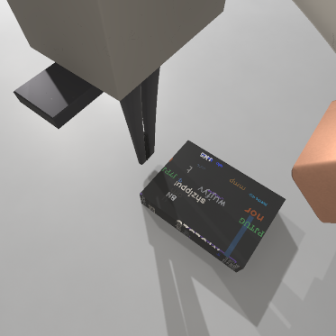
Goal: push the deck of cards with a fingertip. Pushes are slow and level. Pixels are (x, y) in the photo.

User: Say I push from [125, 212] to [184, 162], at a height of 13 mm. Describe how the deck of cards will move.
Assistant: It slides, and turns clockwise by about 45° (seen from above).
